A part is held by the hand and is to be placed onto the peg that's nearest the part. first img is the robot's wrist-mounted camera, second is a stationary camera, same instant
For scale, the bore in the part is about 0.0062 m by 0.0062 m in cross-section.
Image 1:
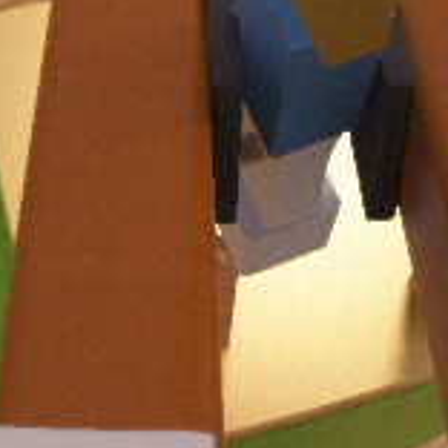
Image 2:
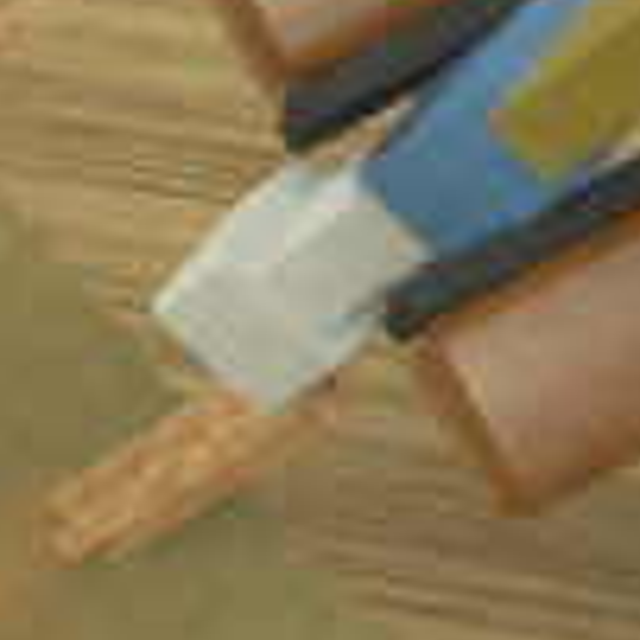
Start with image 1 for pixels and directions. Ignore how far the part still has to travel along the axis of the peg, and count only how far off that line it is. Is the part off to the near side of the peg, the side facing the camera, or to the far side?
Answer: far
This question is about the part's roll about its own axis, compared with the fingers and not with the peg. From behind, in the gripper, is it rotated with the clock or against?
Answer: against
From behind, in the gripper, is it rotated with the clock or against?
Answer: against
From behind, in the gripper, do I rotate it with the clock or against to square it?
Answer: with
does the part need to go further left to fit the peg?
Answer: yes
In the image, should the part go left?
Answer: Yes
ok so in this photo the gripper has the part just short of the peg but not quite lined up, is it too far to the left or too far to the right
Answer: too far to the right
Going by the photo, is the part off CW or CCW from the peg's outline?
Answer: It's off 6° CCW.
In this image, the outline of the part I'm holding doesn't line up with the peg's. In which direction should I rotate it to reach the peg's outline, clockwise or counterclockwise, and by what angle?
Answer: Clockwise, 6°.
